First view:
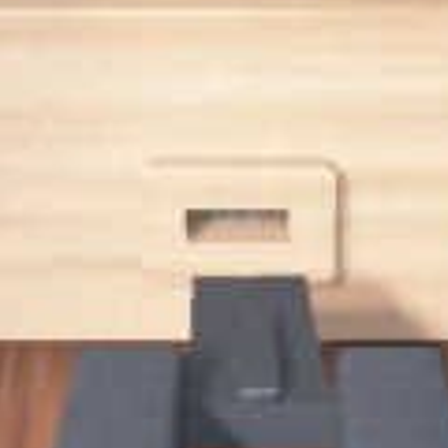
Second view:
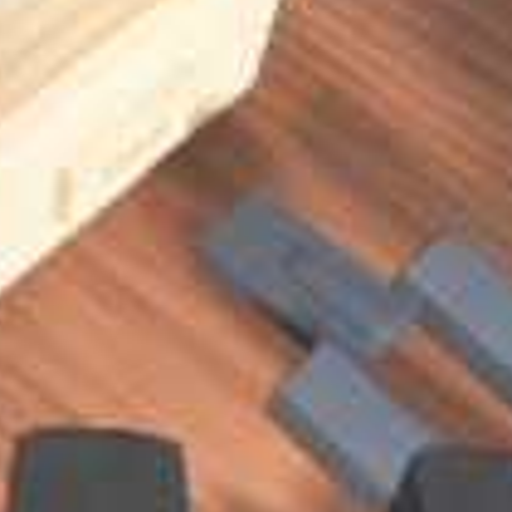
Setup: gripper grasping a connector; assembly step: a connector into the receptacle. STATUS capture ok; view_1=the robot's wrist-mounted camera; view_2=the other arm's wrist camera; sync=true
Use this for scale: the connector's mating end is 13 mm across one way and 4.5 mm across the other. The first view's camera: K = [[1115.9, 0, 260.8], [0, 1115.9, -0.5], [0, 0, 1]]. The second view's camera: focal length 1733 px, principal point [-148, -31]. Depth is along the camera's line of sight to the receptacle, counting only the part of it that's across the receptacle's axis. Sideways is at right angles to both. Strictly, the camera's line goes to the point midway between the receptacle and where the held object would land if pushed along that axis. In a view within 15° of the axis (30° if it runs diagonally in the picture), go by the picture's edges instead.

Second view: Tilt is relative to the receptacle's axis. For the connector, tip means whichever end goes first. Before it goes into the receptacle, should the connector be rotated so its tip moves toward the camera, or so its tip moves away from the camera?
It should be rotated so its tip moves toward the camera.

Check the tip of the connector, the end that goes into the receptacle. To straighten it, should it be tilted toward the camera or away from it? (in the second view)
Toward the camera

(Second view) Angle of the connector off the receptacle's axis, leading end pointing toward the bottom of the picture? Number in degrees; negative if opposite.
+4

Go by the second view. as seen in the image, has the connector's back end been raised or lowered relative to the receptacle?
it's been raised.

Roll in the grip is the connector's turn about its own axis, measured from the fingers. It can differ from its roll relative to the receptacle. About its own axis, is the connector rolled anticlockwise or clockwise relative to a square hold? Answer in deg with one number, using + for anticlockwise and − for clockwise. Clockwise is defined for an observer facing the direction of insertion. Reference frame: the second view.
0

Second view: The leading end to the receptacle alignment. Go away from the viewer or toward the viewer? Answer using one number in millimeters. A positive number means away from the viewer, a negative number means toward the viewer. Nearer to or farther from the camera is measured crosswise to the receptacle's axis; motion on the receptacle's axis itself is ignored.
-1

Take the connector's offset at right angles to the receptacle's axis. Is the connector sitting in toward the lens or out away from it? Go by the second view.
out

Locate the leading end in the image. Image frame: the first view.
[249, 292]

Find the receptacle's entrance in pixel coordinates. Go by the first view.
[237, 226]

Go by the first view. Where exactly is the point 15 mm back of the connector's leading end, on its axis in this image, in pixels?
[254, 361]

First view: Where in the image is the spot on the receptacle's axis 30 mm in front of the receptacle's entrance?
[231, 367]

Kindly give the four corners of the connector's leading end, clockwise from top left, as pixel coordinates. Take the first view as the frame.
[192, 275], [305, 273], [305, 309], [192, 311]

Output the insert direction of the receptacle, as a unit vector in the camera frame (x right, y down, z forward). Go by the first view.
[0.00, -0.29, 0.96]

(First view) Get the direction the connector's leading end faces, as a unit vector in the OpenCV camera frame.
[-0.04, -0.21, 0.98]

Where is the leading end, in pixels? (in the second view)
[222, 221]

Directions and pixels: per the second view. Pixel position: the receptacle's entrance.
[133, 153]

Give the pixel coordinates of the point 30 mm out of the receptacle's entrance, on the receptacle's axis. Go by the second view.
[295, 301]

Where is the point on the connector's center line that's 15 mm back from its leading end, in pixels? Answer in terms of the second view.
[311, 290]

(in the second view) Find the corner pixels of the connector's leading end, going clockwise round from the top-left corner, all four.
[193, 242], [254, 183], [251, 201], [190, 259]

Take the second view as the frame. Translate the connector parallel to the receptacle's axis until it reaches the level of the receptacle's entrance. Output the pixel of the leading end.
[141, 147]

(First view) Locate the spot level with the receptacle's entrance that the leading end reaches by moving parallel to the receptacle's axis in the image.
[250, 226]

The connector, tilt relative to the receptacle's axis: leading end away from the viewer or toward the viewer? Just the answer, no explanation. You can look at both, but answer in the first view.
Away

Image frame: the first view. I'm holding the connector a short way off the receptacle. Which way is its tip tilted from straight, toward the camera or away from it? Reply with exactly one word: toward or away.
away
